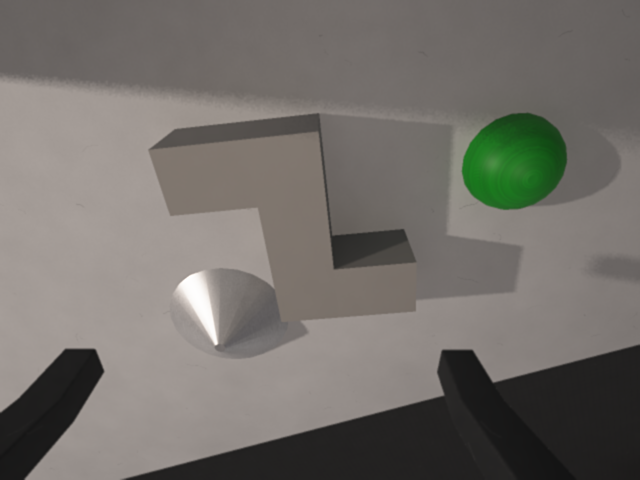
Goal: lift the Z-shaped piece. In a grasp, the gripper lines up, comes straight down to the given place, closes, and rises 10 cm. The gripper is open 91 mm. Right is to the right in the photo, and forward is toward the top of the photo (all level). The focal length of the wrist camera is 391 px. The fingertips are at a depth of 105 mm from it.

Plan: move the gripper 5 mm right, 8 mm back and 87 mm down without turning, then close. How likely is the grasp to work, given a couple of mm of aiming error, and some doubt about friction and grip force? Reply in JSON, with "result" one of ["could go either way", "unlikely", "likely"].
{"result": "could go either way"}
